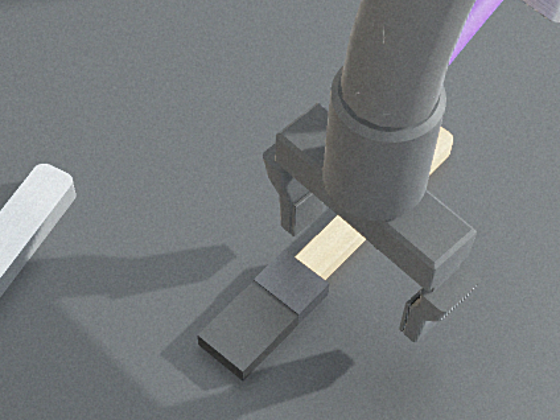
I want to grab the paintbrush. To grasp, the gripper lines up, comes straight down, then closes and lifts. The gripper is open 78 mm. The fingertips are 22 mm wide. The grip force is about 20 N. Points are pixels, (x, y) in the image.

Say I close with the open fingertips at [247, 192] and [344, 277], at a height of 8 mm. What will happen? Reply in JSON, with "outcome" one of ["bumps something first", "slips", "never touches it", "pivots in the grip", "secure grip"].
{"outcome": "secure grip"}
